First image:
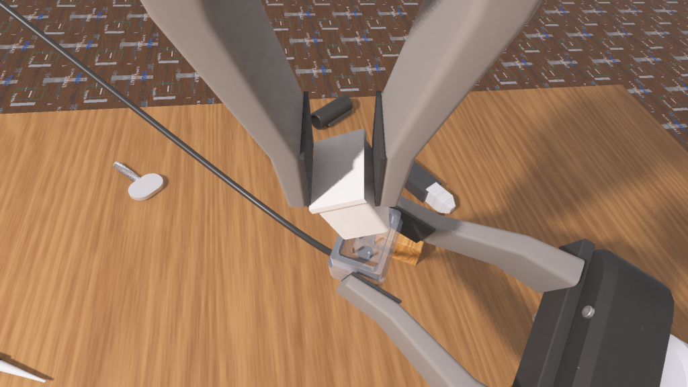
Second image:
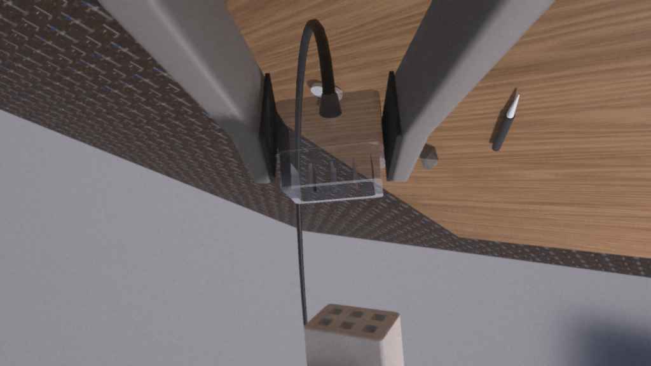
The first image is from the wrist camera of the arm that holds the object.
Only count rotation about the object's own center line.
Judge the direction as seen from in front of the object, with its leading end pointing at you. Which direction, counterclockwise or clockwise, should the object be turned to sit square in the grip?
clockwise
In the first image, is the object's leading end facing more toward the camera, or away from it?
away
